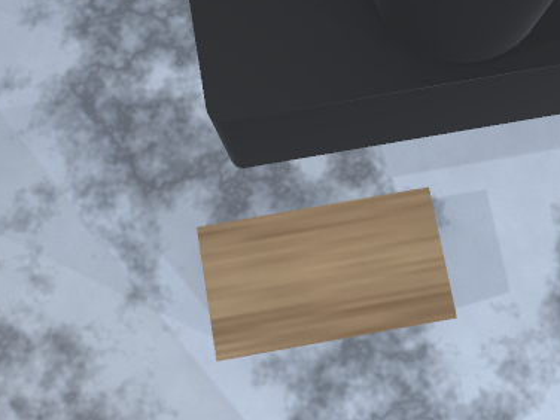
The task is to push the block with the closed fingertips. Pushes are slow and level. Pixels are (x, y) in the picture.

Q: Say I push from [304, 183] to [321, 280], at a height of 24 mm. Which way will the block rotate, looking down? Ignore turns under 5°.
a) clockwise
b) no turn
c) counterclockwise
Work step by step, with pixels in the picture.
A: In the picture, it goes mostly down.
The center of mass is at [323, 279].
The push's line passes through the center of mass.
Pushing down, through the center of mass, slides it with almost no turn.
Answer: b
